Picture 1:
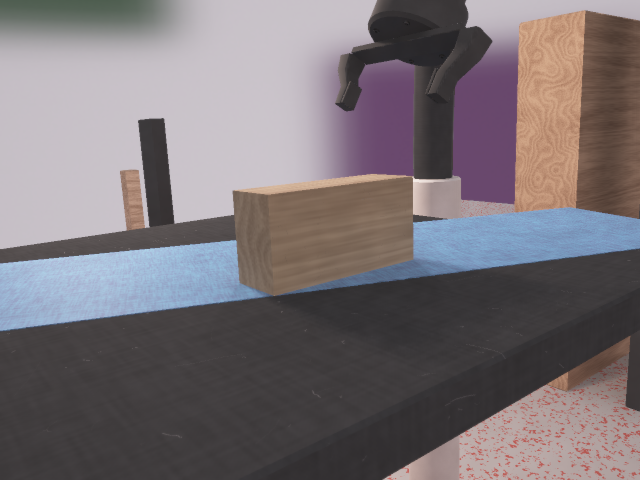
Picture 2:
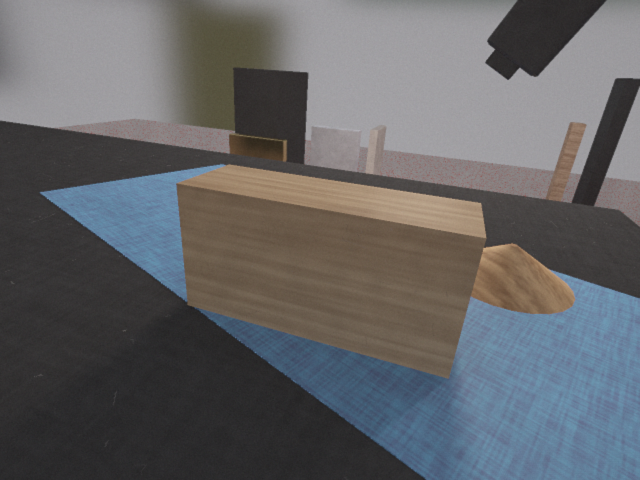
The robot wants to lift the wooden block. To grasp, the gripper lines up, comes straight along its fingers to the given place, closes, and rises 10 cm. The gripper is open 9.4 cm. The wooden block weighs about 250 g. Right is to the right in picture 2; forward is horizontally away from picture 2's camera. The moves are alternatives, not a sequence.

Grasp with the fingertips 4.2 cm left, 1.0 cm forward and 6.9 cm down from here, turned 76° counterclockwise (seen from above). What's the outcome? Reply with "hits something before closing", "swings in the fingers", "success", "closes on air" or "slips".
hits something before closing

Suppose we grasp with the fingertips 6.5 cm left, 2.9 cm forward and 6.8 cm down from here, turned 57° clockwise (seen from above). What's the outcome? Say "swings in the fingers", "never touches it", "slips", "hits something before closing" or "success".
hits something before closing

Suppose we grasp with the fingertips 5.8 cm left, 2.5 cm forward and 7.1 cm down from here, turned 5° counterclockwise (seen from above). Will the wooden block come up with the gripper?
Yes
